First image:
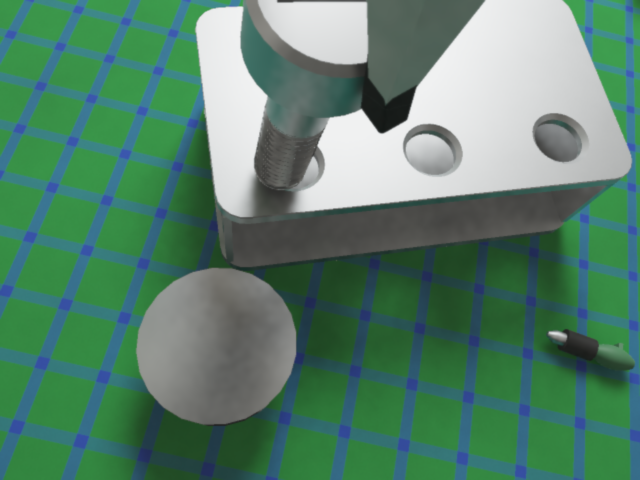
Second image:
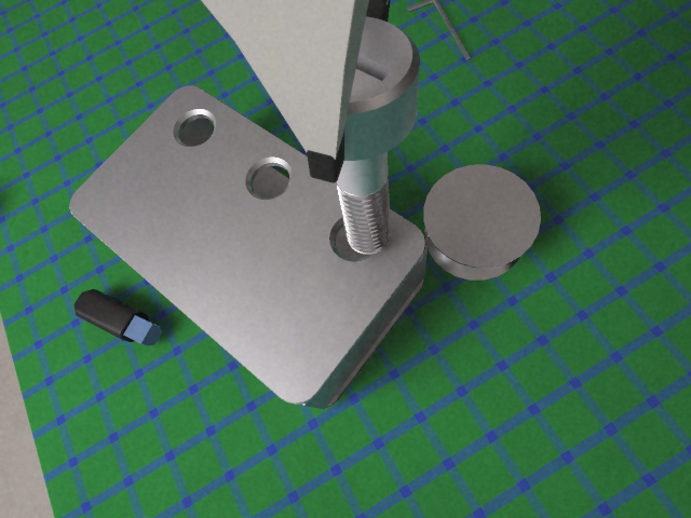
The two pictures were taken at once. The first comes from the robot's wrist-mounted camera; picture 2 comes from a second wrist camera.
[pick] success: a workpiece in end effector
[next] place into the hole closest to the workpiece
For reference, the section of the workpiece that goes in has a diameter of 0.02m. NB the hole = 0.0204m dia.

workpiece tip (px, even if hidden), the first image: x=279, y=165
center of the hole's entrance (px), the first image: x=293, y=162
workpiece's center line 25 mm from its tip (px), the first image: x=289, y=136
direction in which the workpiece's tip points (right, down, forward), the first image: [-0.19, 0.26, 0.95]
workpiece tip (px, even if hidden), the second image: x=368, y=236
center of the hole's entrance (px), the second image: x=355, y=236
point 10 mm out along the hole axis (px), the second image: x=352, y=228
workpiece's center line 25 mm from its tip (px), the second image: x=364, y=204
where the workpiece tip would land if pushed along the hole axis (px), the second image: x=368, y=239
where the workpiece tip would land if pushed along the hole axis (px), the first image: x=279, y=170
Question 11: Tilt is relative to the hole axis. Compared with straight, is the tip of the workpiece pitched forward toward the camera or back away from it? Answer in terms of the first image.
The tip is pitched back away from the camera.
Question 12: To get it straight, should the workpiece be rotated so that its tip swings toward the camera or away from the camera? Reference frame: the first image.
Toward the camera
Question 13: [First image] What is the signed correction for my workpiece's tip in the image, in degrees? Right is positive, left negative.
4.8°
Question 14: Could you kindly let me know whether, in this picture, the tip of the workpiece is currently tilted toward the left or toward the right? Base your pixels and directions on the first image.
The tip is tilted toward the left.
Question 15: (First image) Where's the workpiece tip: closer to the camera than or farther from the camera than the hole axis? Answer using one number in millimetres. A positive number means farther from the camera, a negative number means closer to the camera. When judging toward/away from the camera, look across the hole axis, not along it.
-4
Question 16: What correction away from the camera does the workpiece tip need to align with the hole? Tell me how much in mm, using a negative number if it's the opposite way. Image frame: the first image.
4
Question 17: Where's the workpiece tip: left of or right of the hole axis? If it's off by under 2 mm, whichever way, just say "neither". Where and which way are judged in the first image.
left
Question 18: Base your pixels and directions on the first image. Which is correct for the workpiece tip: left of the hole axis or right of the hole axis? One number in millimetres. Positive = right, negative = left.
-5
